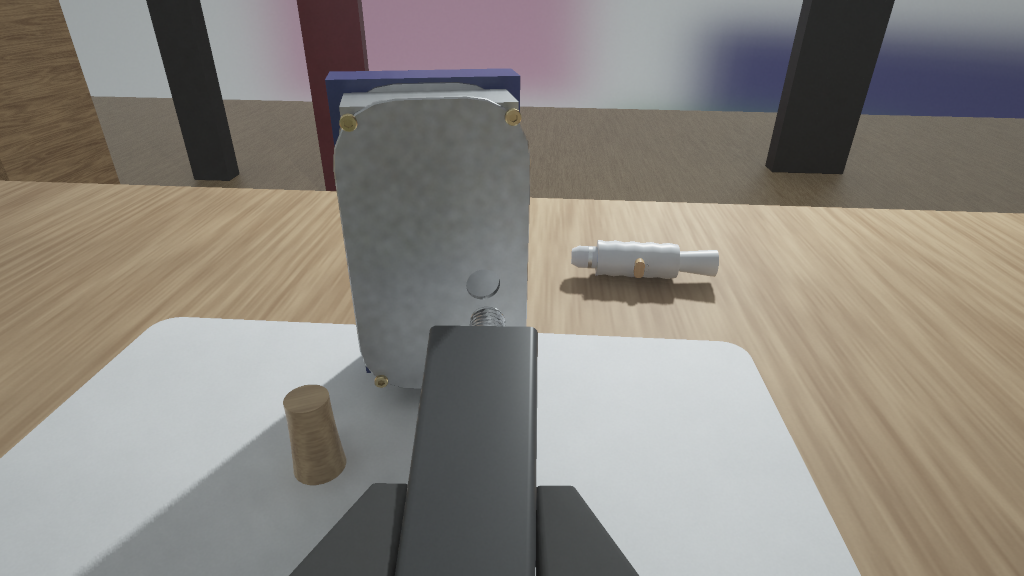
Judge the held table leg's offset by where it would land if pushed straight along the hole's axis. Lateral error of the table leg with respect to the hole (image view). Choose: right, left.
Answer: Left
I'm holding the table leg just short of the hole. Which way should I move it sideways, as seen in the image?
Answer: Right.
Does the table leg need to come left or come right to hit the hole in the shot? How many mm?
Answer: Right, 2 mm
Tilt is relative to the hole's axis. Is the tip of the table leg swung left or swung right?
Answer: It's swung right.
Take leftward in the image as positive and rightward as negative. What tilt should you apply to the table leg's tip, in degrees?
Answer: 11°
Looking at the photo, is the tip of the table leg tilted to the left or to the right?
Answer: To the right.
